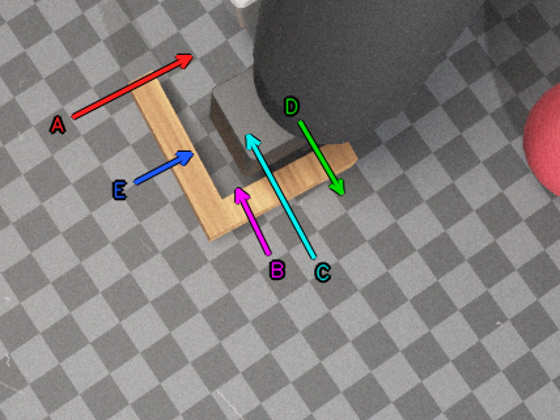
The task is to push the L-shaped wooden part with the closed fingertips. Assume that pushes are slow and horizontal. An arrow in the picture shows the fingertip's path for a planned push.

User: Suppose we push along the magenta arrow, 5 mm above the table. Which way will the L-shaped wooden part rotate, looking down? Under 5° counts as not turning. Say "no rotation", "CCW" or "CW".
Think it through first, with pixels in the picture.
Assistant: The push goes from (268, 253) to (238, 190).
In the picture, it goes mostly up.
The center of mass is at (228, 168).
The push's line passes through the center of mass.
Pushing up, through the center of mass, slides it with almost no turn.
Answer: no rotation
